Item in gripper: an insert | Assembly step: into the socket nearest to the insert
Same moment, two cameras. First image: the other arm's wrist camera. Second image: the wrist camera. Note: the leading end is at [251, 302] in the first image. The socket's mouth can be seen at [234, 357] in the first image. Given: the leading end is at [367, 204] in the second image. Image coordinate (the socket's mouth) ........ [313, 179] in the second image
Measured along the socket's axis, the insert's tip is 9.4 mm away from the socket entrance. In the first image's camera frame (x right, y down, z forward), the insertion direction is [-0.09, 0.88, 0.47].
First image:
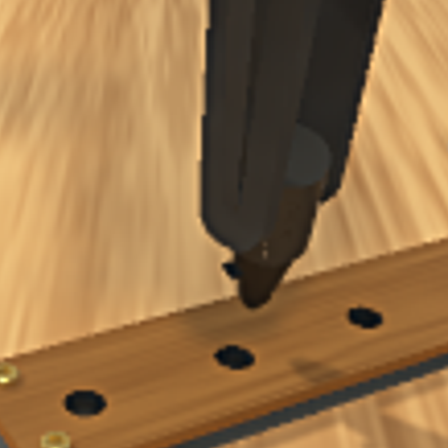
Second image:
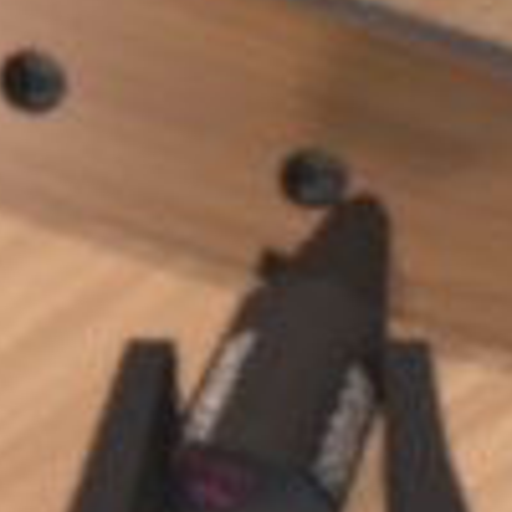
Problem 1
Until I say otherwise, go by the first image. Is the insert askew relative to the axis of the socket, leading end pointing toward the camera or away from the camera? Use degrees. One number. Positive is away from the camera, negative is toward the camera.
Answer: 19
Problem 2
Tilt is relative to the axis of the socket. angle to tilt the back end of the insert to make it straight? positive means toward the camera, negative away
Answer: -19°
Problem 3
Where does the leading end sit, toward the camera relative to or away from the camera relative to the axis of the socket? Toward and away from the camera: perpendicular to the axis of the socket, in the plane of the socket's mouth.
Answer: away
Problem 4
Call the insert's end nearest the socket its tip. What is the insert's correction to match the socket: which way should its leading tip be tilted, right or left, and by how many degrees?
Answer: Right, 3 degrees
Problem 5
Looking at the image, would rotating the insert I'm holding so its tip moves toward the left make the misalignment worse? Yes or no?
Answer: Yes
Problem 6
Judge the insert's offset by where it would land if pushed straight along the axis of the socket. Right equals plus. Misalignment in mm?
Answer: 2 mm
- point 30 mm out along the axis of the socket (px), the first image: [252, 222]
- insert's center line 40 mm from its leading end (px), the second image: [248, 494]
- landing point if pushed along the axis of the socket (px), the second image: [365, 168]
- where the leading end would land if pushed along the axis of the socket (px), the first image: [246, 342]
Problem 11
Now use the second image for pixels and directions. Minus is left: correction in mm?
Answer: -6 mm
